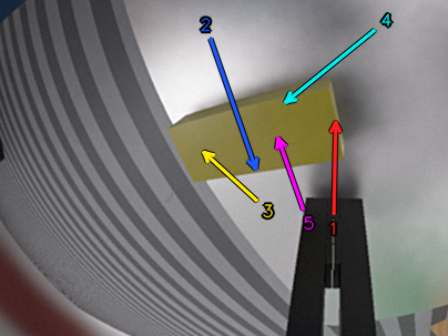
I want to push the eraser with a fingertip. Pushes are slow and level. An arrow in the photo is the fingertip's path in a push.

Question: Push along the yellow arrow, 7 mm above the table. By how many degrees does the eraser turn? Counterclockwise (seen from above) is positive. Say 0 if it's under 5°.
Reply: -31
